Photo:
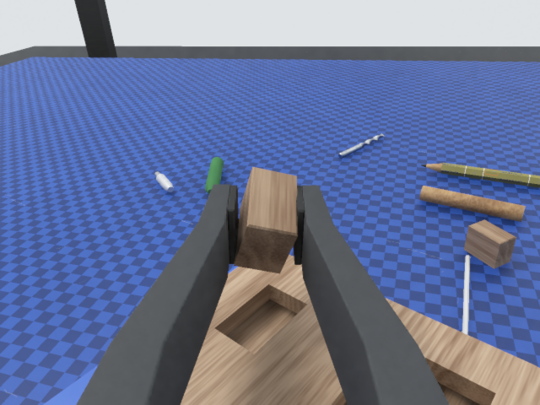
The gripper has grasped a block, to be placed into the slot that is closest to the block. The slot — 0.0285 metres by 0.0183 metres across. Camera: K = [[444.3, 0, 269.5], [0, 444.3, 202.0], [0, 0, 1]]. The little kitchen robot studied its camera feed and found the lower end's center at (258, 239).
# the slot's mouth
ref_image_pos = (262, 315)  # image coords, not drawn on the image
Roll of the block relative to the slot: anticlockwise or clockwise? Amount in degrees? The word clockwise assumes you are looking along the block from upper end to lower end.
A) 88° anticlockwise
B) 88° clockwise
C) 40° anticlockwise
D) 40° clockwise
C
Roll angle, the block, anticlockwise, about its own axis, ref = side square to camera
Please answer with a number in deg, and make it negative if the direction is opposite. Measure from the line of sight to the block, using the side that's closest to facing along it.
13
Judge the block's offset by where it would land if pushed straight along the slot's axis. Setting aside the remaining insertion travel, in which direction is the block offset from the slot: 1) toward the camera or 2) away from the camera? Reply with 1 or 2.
2
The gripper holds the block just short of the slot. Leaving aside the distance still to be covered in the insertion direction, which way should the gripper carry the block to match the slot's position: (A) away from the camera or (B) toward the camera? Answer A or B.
B
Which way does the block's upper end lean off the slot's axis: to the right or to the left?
right
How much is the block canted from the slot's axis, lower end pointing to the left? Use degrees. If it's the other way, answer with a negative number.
16
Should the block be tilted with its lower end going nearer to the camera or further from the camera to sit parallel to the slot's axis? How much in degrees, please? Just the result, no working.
nearer, 19°
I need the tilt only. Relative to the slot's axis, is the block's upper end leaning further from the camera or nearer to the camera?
nearer
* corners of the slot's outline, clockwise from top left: (214, 328), (268, 284), (307, 304), (254, 354)
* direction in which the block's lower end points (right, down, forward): [-0.24, 0.66, 0.71]
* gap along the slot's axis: 27 mm
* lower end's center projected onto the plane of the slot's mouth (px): (263, 300)
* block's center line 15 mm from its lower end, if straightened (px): (255, 200)
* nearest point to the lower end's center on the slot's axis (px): (256, 253)
